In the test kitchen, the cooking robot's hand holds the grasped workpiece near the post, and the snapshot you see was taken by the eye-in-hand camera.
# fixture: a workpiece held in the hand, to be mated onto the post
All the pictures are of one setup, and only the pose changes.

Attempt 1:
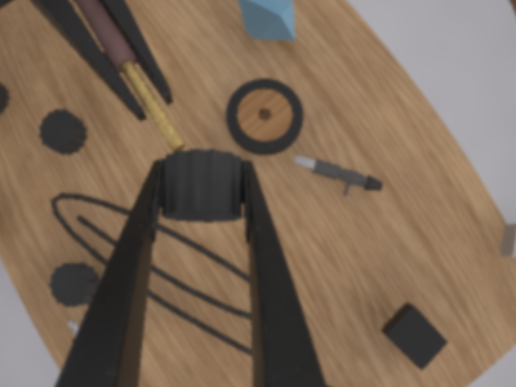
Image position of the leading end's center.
(203, 160)
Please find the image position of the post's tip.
(178, 148)
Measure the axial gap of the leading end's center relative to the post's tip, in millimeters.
9.2 mm

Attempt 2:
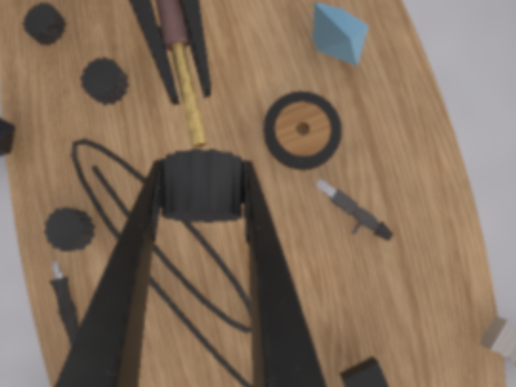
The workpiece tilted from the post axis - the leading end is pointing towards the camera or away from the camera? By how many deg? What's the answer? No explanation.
away, 1 degree
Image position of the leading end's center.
(203, 160)
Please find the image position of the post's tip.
(199, 145)
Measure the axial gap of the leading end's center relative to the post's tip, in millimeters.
5.8 mm

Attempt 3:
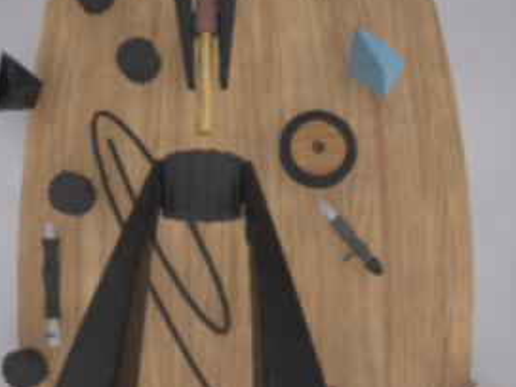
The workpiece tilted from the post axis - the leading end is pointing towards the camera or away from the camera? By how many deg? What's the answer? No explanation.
0 degrees
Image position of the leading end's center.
(203, 160)
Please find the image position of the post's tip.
(203, 132)
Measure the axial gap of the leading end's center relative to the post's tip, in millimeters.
11.4 mm

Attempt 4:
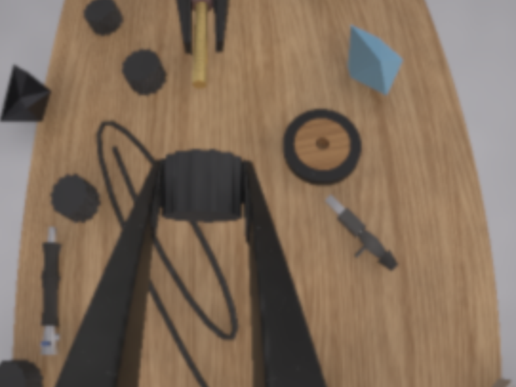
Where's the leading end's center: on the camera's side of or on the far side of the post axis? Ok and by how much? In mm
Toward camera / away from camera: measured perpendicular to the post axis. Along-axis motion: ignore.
far side, 8.6 mm
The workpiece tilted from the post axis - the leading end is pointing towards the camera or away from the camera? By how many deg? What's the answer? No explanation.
towards, 10 degrees
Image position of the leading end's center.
(203, 160)
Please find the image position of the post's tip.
(199, 84)
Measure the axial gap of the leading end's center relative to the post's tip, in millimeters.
30.0 mm

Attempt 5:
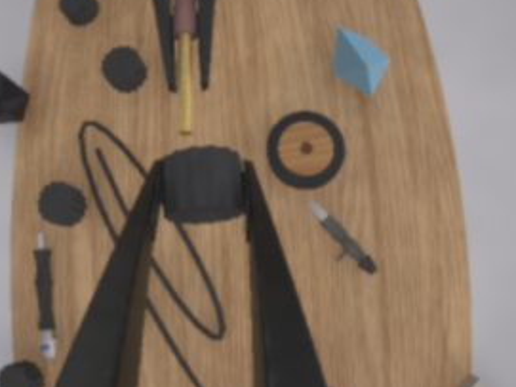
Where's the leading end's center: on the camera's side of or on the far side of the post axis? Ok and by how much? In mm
far side, 0.4 mm
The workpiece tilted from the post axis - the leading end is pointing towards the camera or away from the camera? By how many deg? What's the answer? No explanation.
away, 2 degrees
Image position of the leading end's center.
(200, 159)
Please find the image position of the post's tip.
(185, 133)
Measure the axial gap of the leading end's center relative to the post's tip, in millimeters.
11.2 mm

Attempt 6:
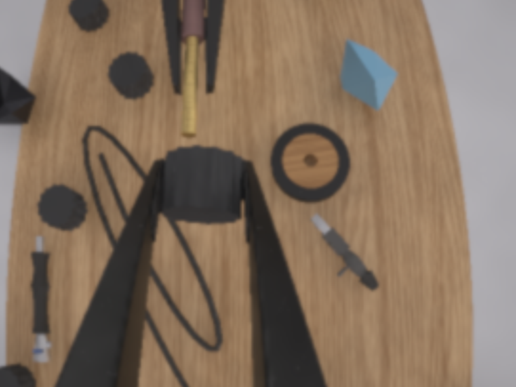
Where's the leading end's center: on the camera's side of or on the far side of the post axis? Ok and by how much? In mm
far side, 2.3 mm
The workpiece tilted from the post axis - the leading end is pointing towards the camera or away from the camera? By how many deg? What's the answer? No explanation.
0 degrees
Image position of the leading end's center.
(204, 160)
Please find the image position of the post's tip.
(188, 135)
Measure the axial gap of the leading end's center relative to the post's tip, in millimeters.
9.4 mm

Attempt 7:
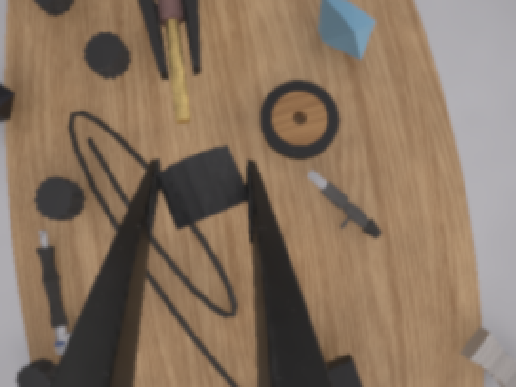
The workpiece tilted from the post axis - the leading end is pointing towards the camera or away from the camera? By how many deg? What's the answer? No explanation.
towards, 5 degrees
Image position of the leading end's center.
(192, 161)
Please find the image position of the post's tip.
(183, 121)
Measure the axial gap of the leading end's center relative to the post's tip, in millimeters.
15.5 mm

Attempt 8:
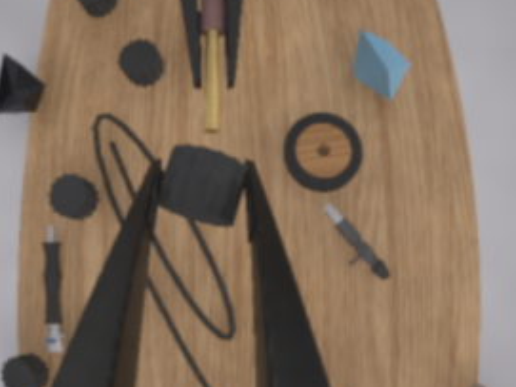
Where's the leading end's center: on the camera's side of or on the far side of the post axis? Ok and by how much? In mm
far side, 3.6 mm
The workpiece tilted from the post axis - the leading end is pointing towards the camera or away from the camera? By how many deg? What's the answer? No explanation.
0 degrees
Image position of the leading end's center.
(210, 160)
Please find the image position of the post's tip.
(210, 131)
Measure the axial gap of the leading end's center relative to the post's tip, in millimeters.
10.9 mm
